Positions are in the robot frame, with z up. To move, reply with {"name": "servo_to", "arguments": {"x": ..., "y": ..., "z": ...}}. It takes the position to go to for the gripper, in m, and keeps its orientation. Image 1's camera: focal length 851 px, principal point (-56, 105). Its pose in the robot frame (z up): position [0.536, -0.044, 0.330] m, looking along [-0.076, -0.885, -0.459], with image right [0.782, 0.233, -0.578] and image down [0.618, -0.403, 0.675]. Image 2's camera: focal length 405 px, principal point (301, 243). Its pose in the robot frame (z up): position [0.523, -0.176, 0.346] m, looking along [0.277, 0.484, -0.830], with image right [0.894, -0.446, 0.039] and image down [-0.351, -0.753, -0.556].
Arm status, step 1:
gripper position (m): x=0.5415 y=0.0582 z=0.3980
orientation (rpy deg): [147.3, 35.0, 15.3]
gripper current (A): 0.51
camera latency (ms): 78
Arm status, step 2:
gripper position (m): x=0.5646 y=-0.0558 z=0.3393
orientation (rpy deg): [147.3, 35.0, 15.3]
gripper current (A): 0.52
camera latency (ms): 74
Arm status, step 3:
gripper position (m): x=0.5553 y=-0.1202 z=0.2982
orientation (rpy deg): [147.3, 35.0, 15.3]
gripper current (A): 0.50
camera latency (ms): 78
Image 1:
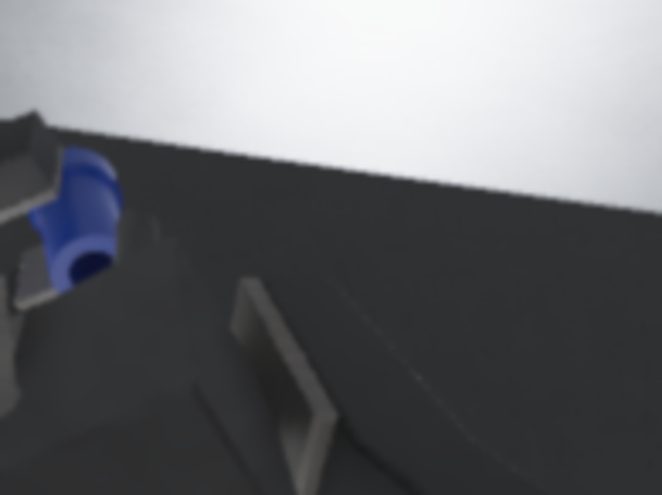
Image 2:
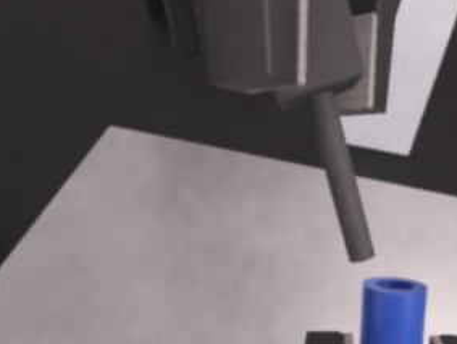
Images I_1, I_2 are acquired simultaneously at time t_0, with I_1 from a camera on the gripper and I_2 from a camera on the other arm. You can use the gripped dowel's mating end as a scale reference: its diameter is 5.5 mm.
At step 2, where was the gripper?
x=0.5646 y=-0.0558 z=0.3393
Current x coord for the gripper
0.5553
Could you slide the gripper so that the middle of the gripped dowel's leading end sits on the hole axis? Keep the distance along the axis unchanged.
{"name": "servo_to", "arguments": {"x": 0.5567, "y": -0.1279, "z": 0.3047}}
